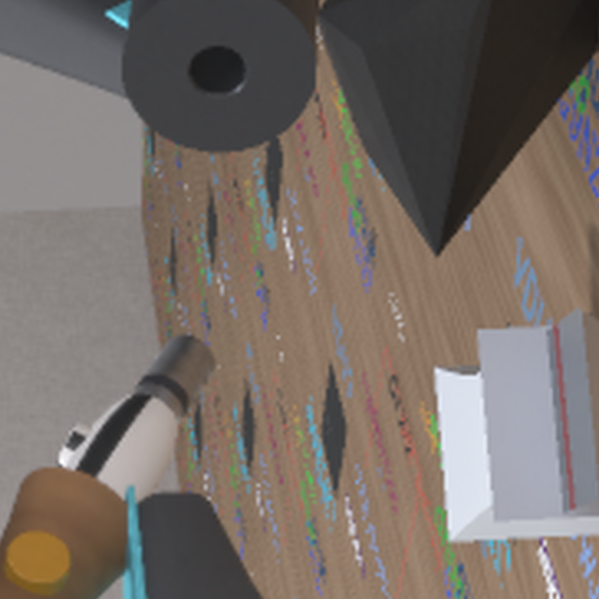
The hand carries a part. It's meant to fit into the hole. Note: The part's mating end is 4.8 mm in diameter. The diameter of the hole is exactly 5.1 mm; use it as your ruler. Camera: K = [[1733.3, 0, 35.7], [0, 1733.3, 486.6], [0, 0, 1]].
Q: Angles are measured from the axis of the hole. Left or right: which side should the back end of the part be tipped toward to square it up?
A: Right
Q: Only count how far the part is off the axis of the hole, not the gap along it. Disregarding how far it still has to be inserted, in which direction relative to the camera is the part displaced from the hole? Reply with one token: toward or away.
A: away
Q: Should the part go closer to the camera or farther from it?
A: Closer
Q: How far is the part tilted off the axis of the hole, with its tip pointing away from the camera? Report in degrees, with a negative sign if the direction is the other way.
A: -0.2
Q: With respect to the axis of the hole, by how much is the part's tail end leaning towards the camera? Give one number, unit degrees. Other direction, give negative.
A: -0.2
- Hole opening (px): (218, 71)
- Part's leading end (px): (190, 355)
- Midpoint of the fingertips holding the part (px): (32, 547)
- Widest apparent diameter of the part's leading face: 55 px
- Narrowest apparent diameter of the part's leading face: 38 px
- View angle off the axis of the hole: 32.9 deg
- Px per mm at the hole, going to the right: 11.0
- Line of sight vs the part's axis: 45.9 deg
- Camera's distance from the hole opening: 16.4 cm
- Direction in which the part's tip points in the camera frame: [0.46, -0.65, 0.61]
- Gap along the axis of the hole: 25.2 mm
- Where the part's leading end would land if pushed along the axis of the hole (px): (208, 181)
